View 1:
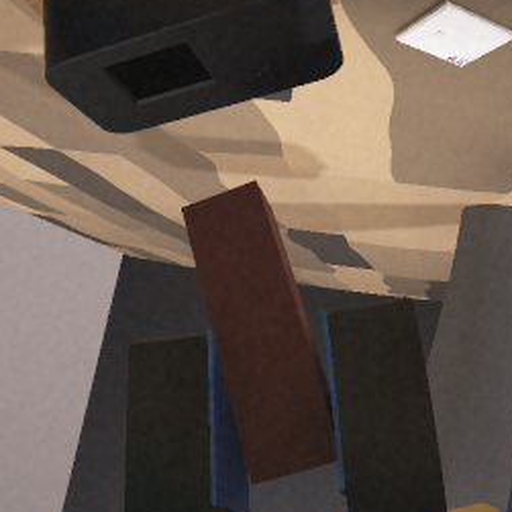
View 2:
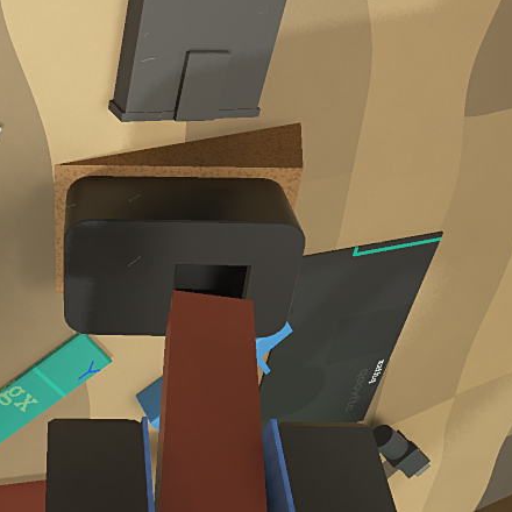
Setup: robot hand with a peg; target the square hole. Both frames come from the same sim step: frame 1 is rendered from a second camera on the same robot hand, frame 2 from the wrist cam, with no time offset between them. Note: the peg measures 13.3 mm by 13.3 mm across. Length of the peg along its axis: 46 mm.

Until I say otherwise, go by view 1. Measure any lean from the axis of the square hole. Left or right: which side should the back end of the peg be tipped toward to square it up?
Left

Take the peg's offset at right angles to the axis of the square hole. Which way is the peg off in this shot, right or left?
It's off to the right.

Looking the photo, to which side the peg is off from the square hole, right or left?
Right

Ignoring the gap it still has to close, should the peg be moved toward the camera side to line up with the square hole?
Yes

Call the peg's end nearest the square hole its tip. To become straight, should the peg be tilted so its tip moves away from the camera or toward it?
It should be tilted so its tip moves toward the camera.

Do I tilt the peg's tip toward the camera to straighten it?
Yes.

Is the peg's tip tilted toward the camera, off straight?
No.
